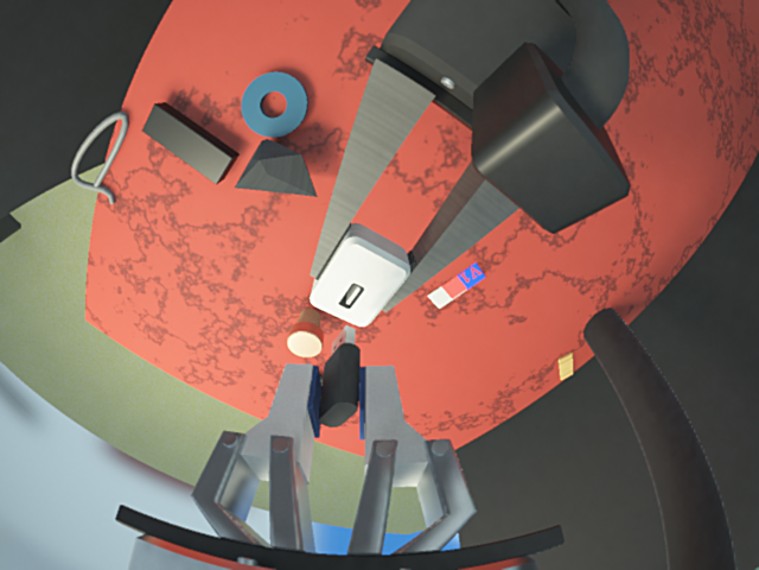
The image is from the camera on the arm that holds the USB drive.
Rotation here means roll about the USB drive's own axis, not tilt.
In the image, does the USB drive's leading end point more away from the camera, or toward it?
away
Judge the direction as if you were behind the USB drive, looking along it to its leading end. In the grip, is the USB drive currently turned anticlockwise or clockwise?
clockwise
